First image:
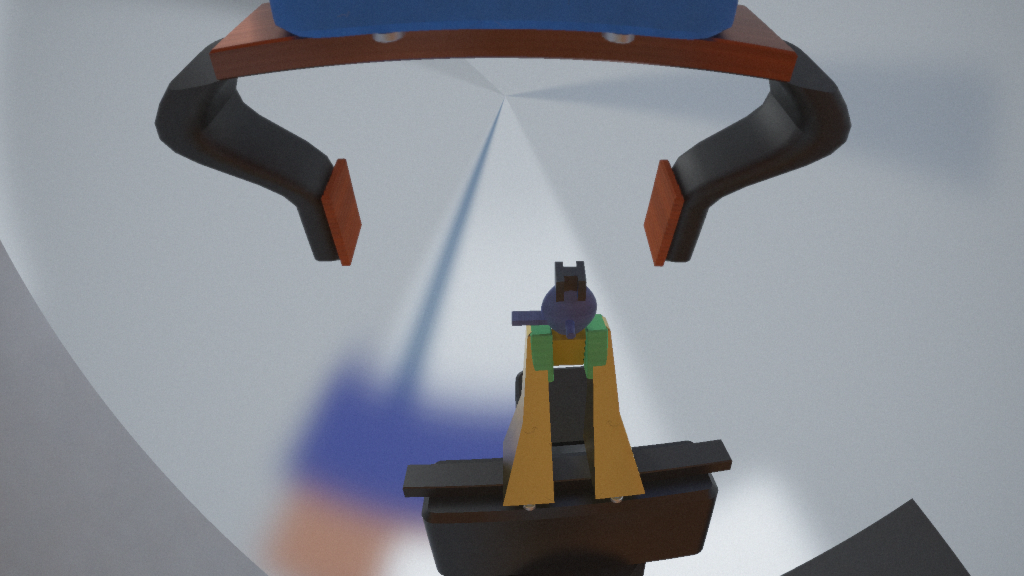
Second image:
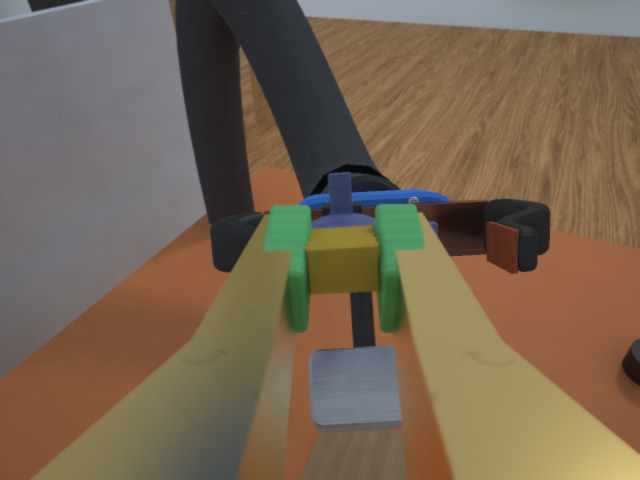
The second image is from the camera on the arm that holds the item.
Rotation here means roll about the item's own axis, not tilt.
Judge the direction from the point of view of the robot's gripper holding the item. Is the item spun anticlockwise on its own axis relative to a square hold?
Yes

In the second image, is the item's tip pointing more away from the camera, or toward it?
Away

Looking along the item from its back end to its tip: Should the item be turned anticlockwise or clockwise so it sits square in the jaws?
Clockwise
